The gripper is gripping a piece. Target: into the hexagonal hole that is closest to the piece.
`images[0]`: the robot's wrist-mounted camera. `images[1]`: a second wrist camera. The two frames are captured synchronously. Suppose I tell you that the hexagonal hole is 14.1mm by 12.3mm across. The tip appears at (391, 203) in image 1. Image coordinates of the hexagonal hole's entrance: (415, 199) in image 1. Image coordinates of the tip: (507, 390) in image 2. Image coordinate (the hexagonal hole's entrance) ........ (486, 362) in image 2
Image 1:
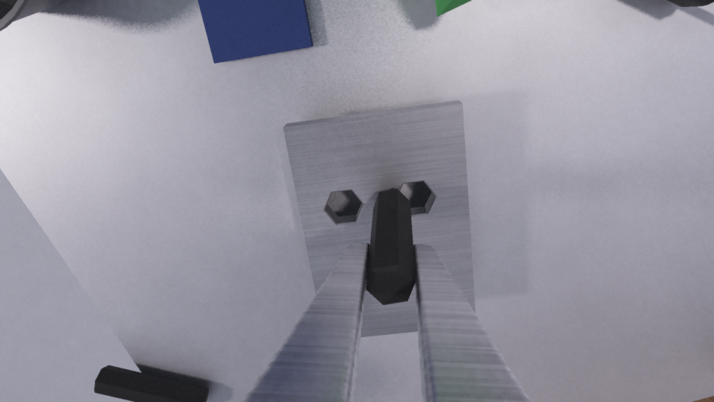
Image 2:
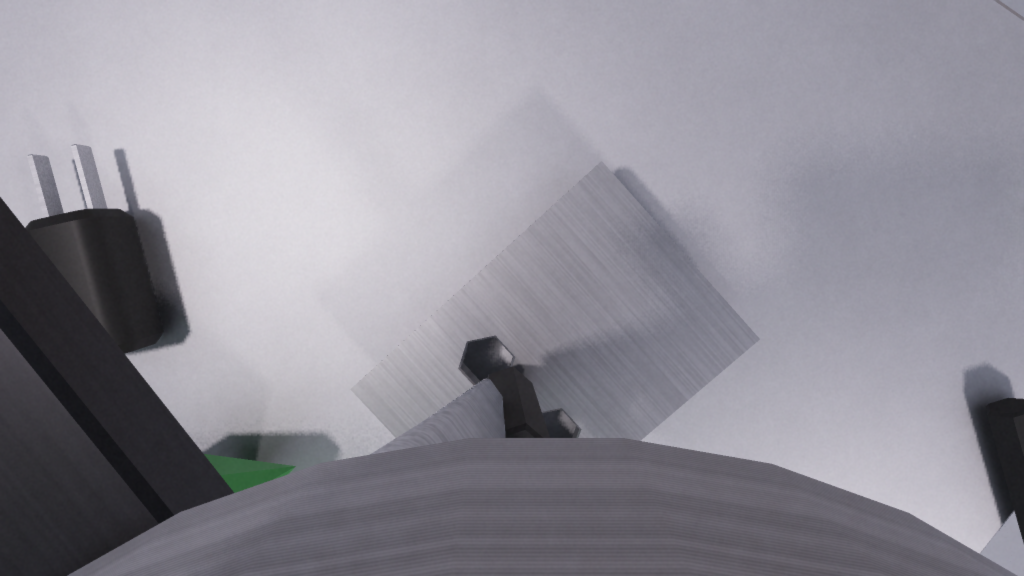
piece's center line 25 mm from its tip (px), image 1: (391, 238)
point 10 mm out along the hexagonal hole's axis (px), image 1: (417, 209)
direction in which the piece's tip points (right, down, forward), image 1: [0.07, -0.42, 0.90]
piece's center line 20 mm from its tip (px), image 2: (511, 412)
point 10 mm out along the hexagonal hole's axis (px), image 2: (483, 371)
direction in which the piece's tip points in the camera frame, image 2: [-0.05, -0.10, 0.99]
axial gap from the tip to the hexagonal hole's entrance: 2.7 mm
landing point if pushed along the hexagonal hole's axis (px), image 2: (508, 387)
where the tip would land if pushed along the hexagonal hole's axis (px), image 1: (391, 201)
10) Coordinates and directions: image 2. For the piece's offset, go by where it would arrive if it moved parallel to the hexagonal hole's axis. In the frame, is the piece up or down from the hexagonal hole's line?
It's down from the line in the frame.
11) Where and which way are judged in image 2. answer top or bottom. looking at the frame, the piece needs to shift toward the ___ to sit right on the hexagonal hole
top
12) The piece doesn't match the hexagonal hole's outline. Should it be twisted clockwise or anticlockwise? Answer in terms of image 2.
clockwise
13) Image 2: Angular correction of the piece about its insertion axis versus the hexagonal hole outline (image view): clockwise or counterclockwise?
clockwise
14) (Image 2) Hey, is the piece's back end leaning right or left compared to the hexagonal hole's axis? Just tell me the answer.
right
